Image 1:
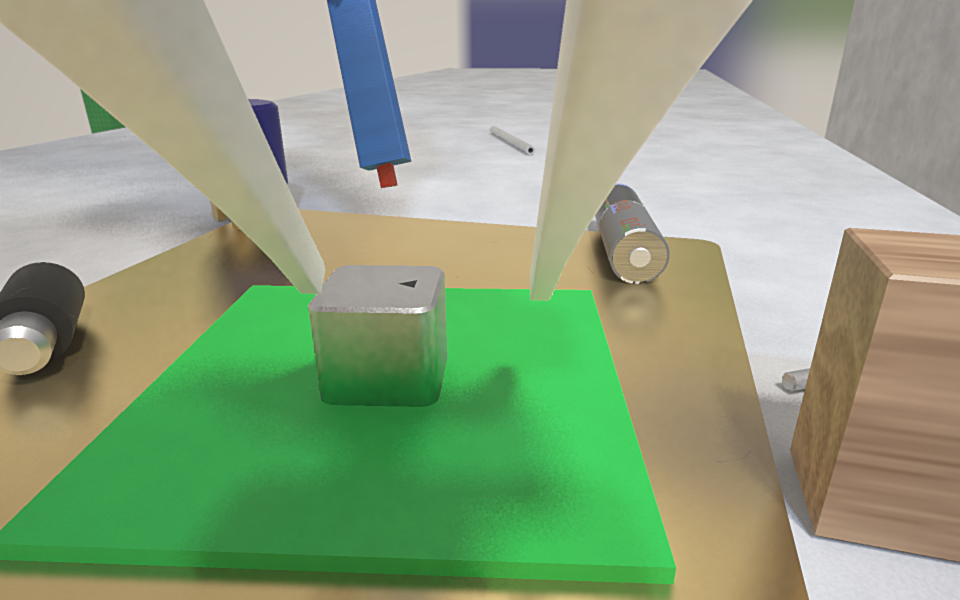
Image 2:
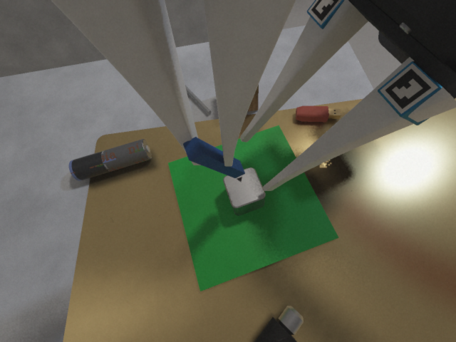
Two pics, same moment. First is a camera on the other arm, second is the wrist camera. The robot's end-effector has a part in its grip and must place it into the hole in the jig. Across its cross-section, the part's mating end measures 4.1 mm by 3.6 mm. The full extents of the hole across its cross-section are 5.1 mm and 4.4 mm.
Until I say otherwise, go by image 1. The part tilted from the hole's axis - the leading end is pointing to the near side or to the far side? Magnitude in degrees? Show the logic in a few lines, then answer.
If it were straight, the part would be seen about 77° from end-on
It's seen about 96° from end-on
Its top leans 96 - 77 = 19° to the far side, so its leading end points to the near side
Answer: 19° to the near side
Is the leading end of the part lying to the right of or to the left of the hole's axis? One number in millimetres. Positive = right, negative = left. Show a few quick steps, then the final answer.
Leading end at (390, 186), hole at (409, 283)
Gap along the axis ≈ 23.6 mm
Pushed straight in, it lands at (397, 283)
Its miss has a component of 12.2 px left
Scale that way ≈ 4.19 px/mm
Offset = 12.2 / 4.19 = 2.9 mm
Answer: -2.9
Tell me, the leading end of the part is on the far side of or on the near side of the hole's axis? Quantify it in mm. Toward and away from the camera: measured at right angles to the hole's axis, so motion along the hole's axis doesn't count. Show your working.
Image 1: leading end at (390, 186), hole at (409, 283)
Image 2: leading end at (239, 170), hole at (239, 179)
Let g be the gap along the axis, d the offset away from image 1's camera, and s the offset to the right in image 1
s ≈ -2.9 mm
In image 1 it looks 22.1 mm out along the axis: 0.93 g + 0.38 d = 22.1
In image 2 it looks 0.4 mm across the axis (right is positive): -0.92 d - 0.38 s = 0.4
Solving: g = 23.5 mm, d = 0.8 mm
Answer: 0.8 mm to the far side
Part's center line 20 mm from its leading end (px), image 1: (372, 96)
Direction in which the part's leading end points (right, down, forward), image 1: [0.19, 0.98, 0.10]
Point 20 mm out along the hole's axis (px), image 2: (238, 168)
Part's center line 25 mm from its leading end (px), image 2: (228, 165)
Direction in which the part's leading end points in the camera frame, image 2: [0.28, 0.14, 0.95]
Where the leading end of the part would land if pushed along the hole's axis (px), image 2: (240, 182)
